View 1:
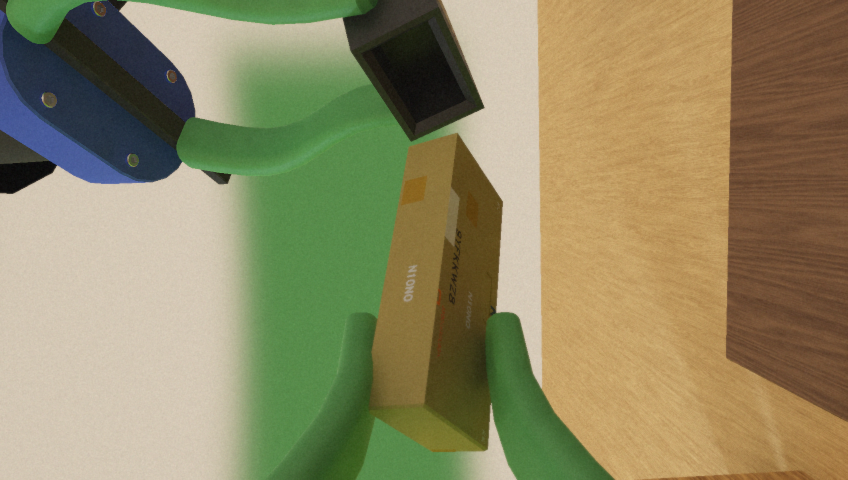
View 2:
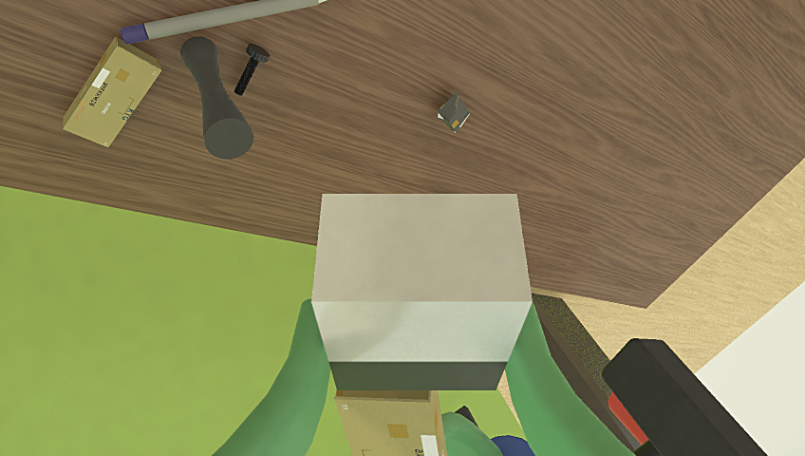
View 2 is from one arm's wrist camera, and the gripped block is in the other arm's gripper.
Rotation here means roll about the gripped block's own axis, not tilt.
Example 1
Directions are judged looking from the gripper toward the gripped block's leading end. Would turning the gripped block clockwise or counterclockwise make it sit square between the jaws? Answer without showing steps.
clockwise
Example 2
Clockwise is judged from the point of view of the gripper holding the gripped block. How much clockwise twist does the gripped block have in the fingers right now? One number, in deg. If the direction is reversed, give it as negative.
-29
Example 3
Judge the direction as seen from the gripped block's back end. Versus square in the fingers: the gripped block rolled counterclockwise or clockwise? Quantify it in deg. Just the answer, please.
29° counterclockwise
